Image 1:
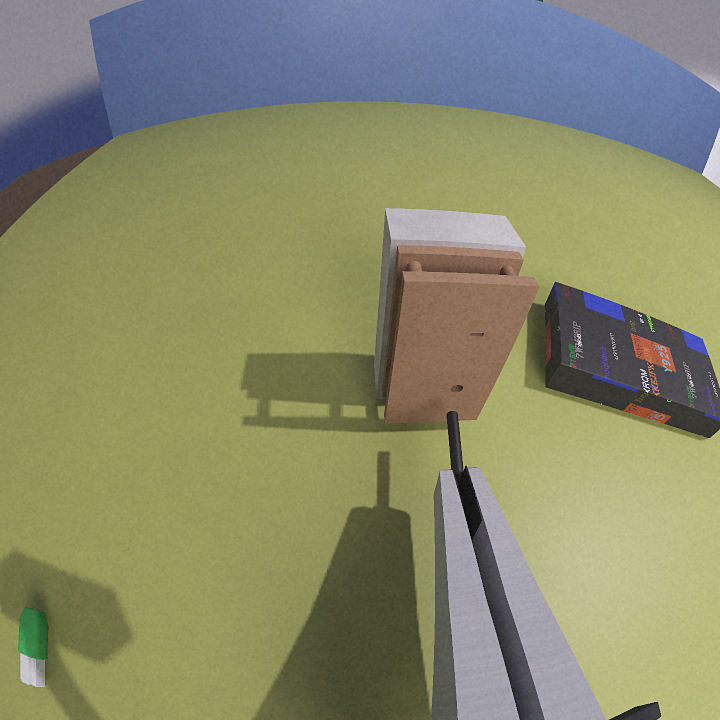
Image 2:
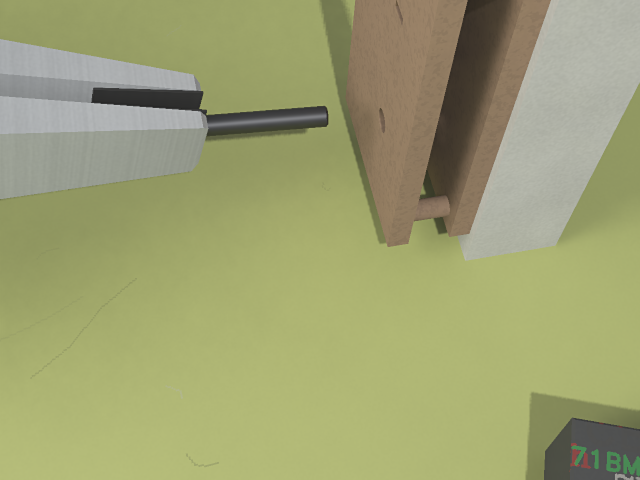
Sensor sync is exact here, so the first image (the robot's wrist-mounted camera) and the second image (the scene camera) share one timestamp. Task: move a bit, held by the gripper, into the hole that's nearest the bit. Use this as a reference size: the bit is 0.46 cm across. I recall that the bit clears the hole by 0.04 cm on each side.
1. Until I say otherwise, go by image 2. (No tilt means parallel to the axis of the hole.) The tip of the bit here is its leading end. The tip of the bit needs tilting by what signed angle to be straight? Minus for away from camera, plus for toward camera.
-3°

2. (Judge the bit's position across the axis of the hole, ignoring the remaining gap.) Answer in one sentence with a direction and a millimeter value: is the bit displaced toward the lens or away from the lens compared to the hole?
It is displaced 3.2 mm away from the lens.

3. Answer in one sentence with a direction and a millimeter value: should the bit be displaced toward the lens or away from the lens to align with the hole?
It should be displaced 3.2 mm toward the lens.

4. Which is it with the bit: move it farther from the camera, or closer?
Move it closer to the camera, 3.2 mm.

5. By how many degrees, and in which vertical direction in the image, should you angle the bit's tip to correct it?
3° up

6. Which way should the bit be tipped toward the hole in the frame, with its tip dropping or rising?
rising

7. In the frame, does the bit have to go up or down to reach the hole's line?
It has to go down in the frame.

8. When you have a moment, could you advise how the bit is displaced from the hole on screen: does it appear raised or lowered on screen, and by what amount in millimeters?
Raised, 2.7 mm
